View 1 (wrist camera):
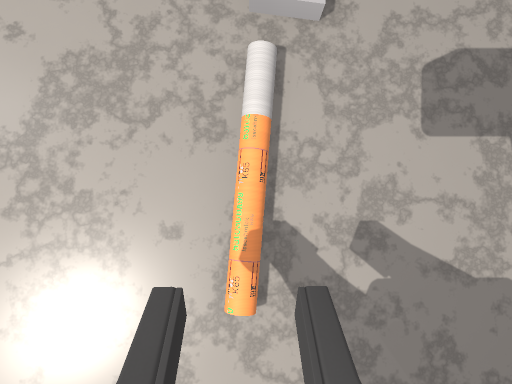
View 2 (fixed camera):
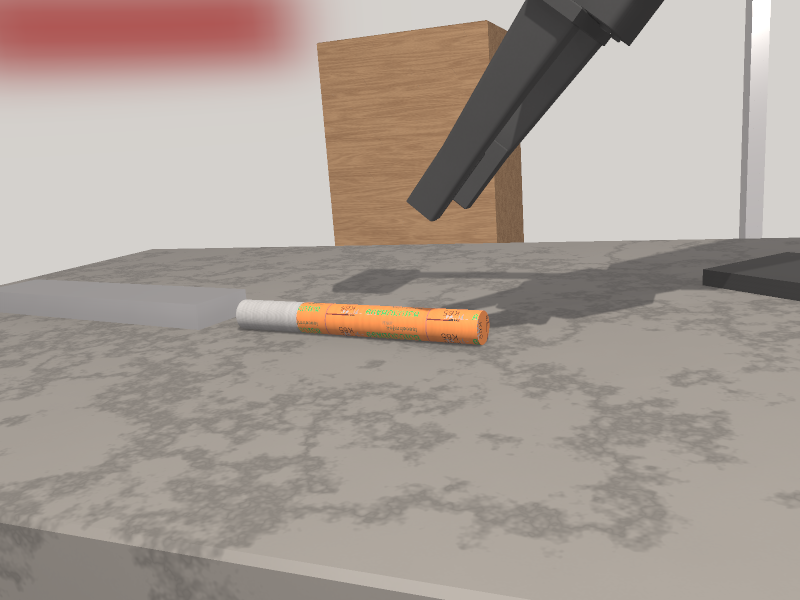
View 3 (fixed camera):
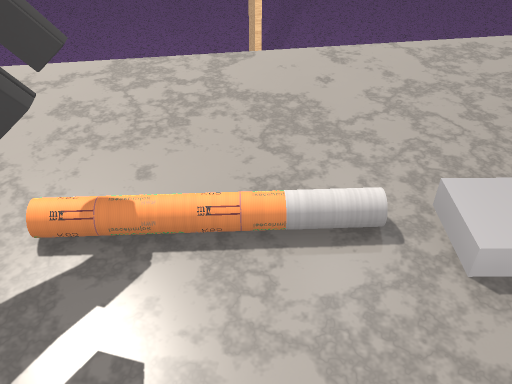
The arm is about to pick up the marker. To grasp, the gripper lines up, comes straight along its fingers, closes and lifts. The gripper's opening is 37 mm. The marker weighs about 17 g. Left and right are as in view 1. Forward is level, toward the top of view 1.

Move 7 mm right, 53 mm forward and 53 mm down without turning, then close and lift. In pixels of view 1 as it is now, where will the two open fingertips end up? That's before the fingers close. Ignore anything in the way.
(220, 170) and (292, 170)

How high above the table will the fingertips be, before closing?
12 mm

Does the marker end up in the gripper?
Yes.

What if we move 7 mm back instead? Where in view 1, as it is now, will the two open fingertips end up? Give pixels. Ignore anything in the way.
(184, 323) and (296, 322)

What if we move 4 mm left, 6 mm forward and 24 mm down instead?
(186, 272) and (276, 272)

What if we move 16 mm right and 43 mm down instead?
(236, 280) and (315, 280)

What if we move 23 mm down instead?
(195, 288) and (287, 288)

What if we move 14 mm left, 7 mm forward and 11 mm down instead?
(151, 276) and (253, 275)
